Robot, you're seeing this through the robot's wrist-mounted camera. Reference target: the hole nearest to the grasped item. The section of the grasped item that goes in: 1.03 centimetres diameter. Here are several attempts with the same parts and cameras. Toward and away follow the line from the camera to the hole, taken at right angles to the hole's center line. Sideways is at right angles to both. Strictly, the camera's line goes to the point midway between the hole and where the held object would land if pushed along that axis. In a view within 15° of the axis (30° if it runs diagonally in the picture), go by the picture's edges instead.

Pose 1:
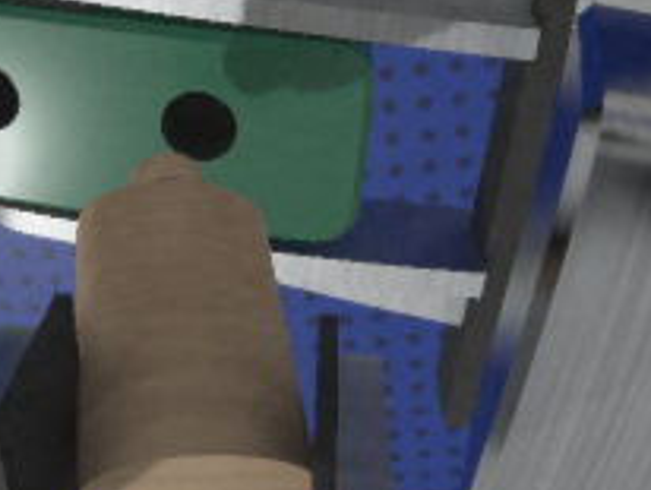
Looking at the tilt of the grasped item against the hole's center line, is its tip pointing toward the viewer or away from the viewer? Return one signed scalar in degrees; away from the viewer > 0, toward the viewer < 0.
-4
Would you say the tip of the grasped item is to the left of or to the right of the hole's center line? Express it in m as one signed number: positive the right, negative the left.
-0.0015
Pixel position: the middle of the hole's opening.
(198, 127)

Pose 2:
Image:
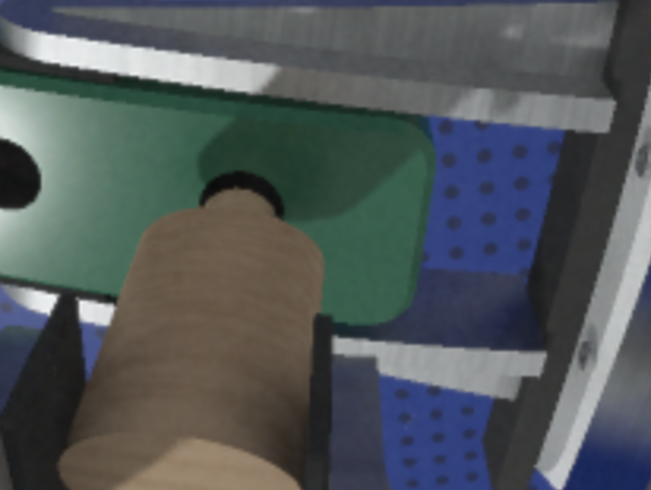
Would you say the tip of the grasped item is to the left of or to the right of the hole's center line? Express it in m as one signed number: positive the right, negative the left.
0.0001
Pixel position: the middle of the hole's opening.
(241, 208)

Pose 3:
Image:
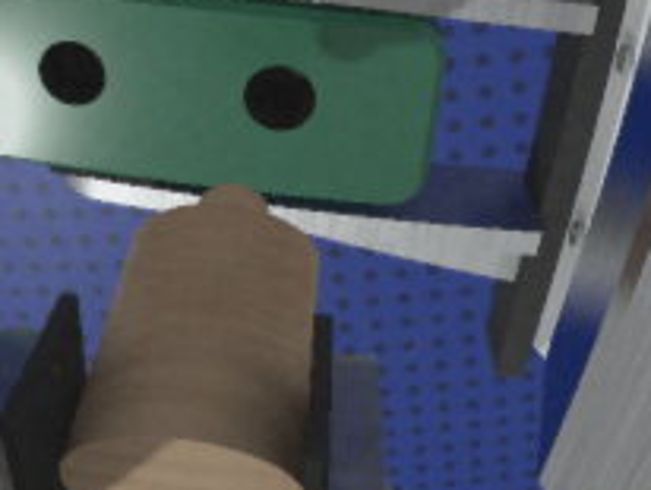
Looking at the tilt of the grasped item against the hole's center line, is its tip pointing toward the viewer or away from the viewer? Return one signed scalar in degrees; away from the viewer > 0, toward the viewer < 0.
2
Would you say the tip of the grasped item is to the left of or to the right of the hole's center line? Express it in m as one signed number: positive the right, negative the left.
-0.0036
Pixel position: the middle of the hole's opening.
(279, 98)

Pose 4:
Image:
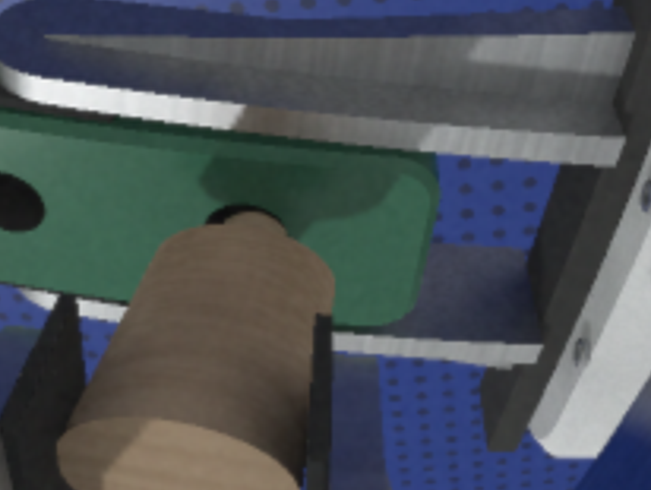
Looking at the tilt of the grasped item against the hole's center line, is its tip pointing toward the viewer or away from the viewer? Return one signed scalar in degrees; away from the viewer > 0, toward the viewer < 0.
18
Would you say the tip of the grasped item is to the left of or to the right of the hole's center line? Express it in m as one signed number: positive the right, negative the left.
0.0014
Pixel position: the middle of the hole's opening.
(245, 234)

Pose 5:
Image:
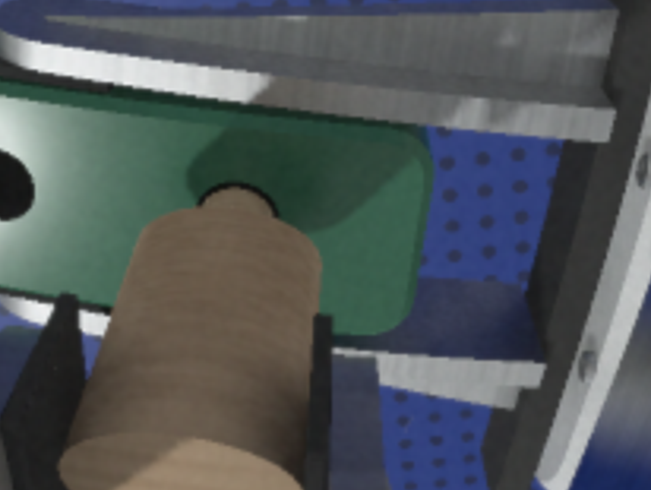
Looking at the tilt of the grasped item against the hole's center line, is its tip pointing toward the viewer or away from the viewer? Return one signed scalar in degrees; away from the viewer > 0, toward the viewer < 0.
0
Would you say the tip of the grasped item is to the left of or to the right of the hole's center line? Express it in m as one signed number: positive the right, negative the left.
0.0000
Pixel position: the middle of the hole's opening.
(236, 219)

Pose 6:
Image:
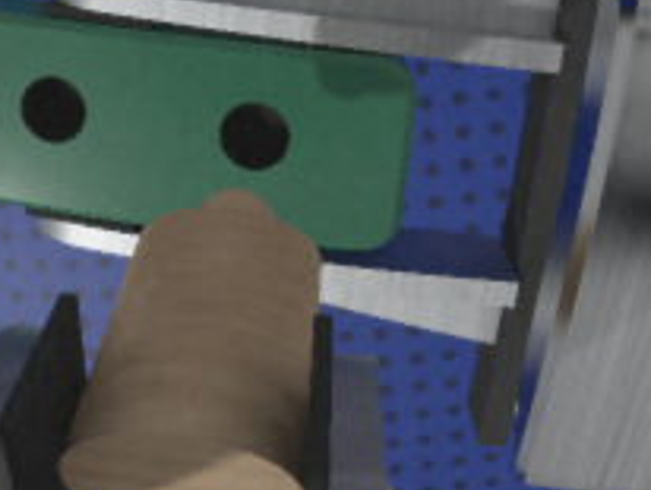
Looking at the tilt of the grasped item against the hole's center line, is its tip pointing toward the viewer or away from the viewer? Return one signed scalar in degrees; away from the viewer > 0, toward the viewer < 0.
-9
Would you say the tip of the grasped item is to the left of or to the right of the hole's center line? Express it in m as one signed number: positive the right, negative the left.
0.0012
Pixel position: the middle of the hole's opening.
(254, 136)

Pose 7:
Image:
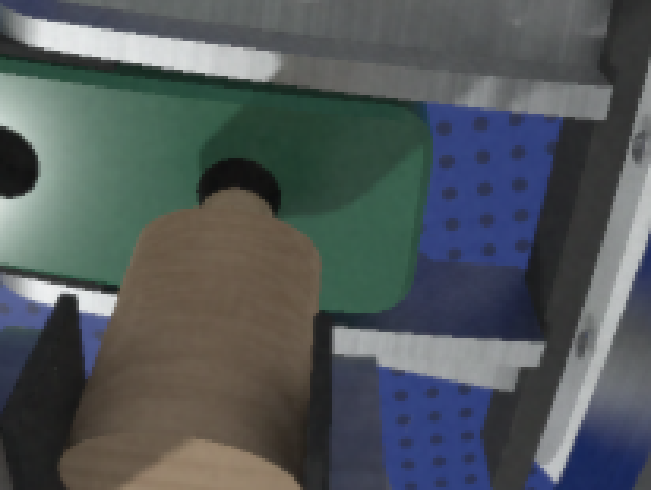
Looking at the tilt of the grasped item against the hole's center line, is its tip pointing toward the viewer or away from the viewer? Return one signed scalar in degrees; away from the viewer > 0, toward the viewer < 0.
0
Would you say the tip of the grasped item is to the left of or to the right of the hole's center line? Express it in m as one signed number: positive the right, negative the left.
0.0004
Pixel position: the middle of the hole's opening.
(238, 196)

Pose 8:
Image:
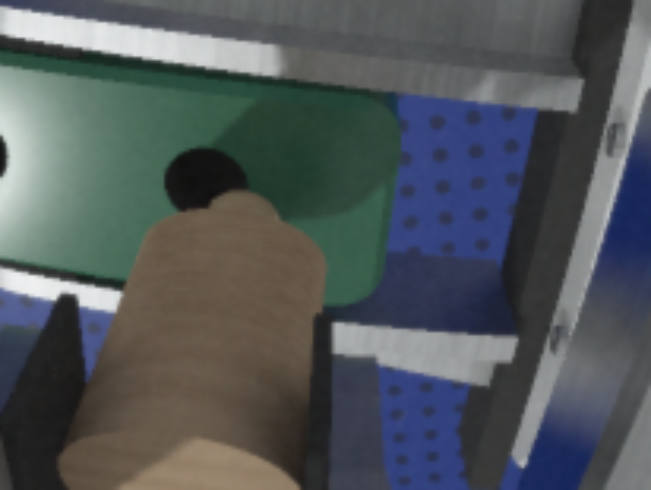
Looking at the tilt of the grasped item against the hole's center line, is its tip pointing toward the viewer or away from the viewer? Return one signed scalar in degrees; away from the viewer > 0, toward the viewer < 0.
0
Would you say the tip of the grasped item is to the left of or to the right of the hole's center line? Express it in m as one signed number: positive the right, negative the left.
0.0061
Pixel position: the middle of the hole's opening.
(206, 185)
